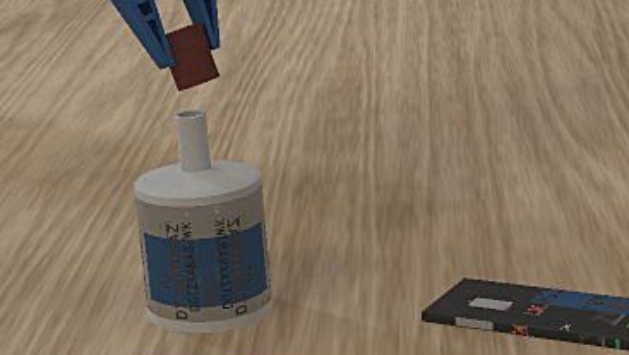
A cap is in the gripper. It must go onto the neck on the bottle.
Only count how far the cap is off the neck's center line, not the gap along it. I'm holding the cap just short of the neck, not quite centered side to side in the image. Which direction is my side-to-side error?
Rightward.
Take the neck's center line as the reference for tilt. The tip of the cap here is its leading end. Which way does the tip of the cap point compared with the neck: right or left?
Right
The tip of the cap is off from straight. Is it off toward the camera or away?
toward
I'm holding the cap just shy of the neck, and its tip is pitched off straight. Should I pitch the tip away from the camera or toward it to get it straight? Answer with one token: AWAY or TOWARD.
AWAY
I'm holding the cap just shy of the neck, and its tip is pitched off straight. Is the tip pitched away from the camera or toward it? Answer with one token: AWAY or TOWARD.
TOWARD
